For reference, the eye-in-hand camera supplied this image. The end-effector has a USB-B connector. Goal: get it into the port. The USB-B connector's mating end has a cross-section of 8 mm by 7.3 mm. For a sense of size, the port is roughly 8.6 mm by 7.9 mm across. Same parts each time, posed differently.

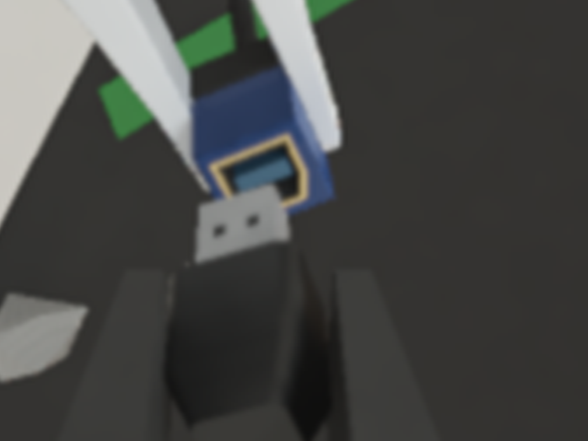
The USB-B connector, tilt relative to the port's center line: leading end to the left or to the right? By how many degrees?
right, 3°
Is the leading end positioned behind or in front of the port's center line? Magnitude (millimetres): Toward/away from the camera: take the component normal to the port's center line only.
in front, 3 mm
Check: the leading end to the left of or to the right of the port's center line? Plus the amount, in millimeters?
left, 2 mm
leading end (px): (248, 221)
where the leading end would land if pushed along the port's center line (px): (242, 161)

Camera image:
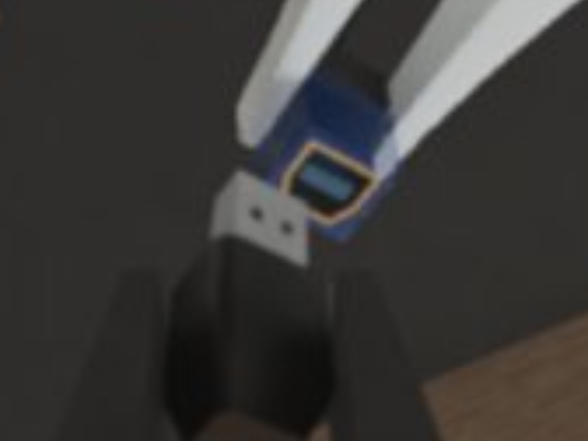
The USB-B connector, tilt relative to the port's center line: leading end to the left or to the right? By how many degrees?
0°
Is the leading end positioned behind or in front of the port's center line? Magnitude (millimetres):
in front, 5 mm
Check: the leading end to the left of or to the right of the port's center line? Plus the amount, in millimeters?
left, 8 mm
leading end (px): (253, 209)
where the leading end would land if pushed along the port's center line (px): (256, 149)

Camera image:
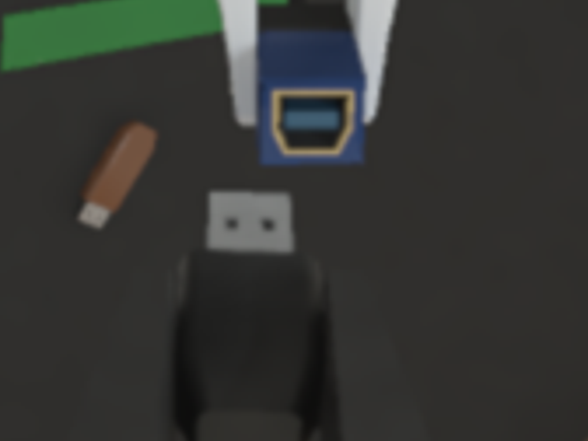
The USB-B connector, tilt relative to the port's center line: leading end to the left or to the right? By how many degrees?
right, 2°
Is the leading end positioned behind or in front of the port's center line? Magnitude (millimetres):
in front, 2 mm
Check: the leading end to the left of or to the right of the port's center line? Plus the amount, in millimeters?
left, 8 mm
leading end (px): (248, 221)
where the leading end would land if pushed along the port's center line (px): (242, 119)

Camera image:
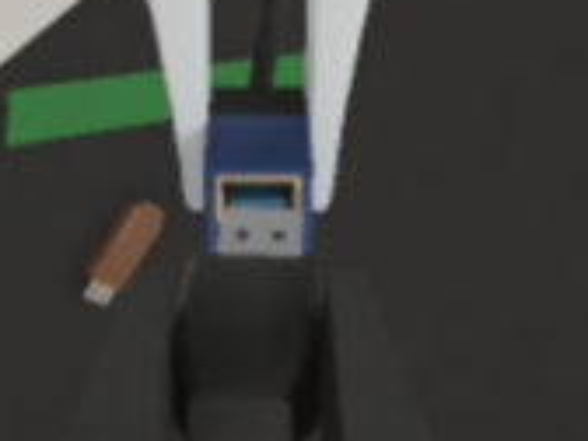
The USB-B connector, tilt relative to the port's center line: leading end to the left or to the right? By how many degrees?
right, 4°
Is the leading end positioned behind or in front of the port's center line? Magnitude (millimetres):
in front, 4 mm
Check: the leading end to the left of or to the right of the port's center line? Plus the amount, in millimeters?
right, 1 mm
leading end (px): (263, 238)
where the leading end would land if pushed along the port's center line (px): (262, 181)

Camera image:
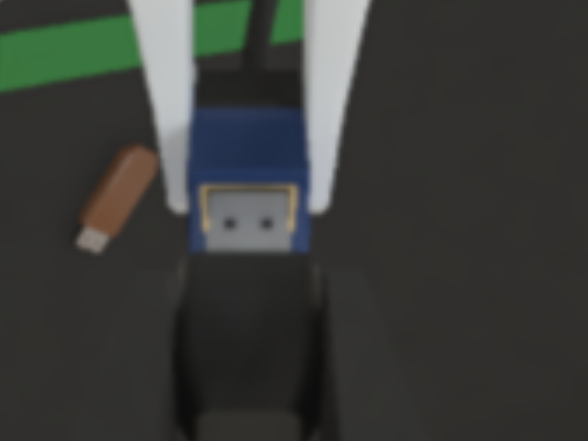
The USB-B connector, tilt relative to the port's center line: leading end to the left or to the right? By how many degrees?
0°
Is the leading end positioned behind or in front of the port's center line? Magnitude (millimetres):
0 mm
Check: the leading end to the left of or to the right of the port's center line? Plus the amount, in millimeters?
0 mm
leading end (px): (248, 221)
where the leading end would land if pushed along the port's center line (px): (248, 220)

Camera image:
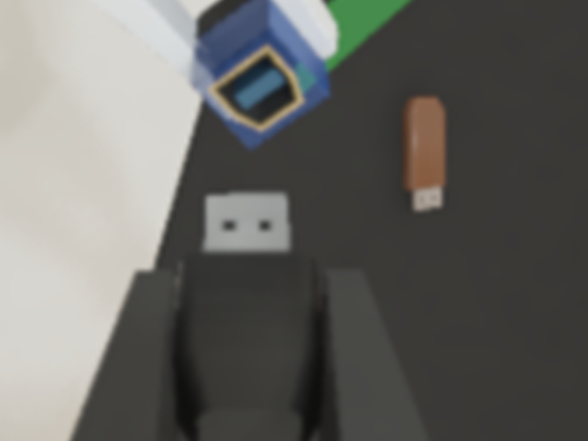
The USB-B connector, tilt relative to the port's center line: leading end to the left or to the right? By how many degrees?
left, 1°
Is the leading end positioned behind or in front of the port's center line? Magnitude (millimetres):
behind, 1 mm
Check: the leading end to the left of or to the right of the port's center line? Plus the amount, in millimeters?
left, 2 mm
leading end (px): (246, 223)
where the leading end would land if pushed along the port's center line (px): (247, 100)

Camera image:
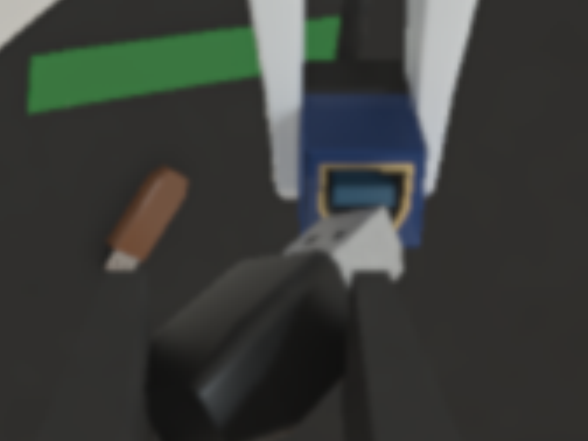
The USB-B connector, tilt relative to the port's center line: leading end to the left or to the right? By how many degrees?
right, 34°
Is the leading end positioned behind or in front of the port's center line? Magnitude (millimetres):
behind, 2 mm
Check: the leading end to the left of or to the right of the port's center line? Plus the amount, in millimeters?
0 mm
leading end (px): (367, 242)
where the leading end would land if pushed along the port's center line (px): (363, 215)

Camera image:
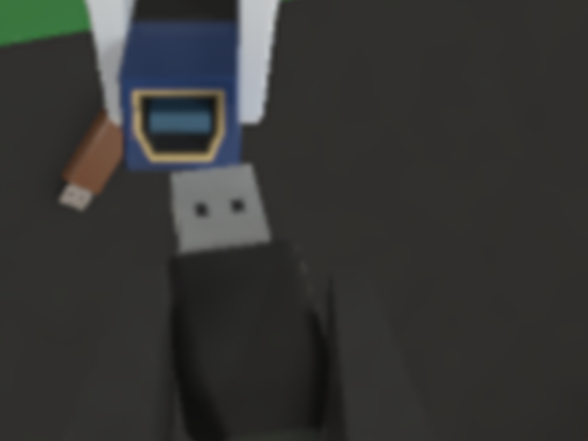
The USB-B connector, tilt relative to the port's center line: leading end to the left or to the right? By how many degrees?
left, 11°
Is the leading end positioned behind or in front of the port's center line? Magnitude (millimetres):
behind, 2 mm
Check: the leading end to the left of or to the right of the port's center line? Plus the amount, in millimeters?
right, 4 mm
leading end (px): (210, 193)
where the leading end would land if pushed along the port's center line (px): (213, 141)
